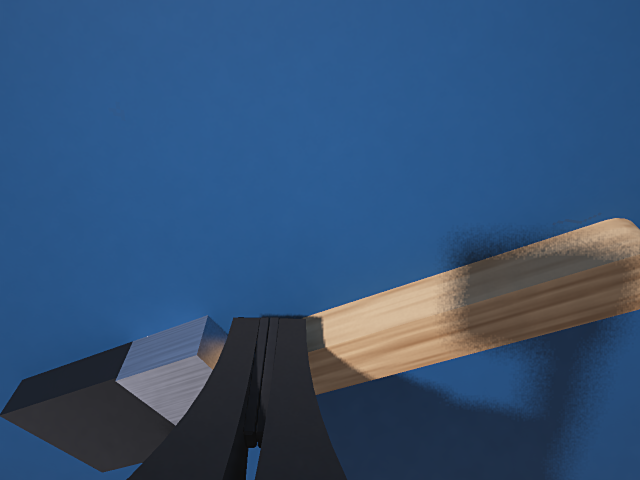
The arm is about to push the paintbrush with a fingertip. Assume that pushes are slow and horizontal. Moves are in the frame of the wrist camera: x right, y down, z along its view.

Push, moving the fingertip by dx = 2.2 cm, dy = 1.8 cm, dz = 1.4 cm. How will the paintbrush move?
It slides, and turns clockwise by about 20° (seen from above).
